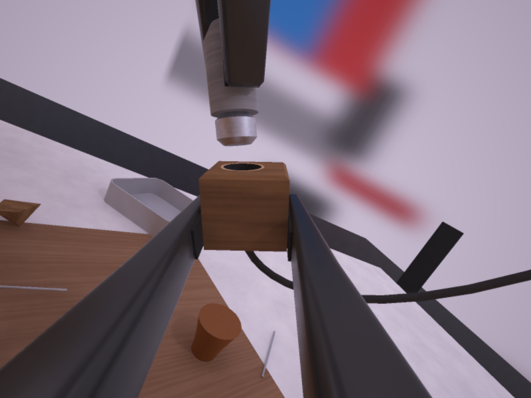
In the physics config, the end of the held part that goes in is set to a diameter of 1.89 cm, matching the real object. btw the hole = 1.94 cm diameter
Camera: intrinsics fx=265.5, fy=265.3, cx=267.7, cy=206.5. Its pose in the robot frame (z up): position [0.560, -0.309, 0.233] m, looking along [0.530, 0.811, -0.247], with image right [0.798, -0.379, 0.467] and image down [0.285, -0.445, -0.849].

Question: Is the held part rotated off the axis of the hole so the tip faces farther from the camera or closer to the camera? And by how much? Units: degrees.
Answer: Closer, 10°
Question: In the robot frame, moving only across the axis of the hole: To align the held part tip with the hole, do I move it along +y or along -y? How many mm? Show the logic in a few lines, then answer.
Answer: Move right ≈ 2.2 mm, along [0.84, -0.29, 0.46]
Move farther from the camera ≈ 5.7 mm, along [0.32, 0.95, 0.00]
y: 2.2 × -0.29 + 5.7 × 0.95 = 4.8 mm
Answer: +y, 4.8 mm
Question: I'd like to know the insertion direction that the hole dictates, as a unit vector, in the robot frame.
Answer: [0.43, -0.14, -0.89]
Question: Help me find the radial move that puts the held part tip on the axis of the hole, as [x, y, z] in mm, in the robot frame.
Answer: [3.7, 4.8, 1.0]
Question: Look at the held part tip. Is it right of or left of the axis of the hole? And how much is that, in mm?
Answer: Left, 2.2 mm
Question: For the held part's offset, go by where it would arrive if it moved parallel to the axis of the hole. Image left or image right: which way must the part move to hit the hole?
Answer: Image right
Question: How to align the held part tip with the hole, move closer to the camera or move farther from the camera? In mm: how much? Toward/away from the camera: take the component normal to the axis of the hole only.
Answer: Hard to tell from this view: somewhere between 0.0 mm and 12.0 mm farther. I'd look again from closer, or from another side.
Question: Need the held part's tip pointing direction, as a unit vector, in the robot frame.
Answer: [0.43, -0.33, -0.84]
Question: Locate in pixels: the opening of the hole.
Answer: (242, 166)
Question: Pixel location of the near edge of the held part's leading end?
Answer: (237, 143)
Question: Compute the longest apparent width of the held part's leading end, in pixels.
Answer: 28 px
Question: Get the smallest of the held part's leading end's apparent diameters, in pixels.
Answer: 2 px
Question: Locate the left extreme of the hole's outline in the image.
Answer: (223, 166)
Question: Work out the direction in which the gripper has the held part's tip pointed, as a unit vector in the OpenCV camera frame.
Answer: [0.08, 0.98, 0.16]
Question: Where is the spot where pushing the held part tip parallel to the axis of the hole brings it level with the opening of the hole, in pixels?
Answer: (238, 169)
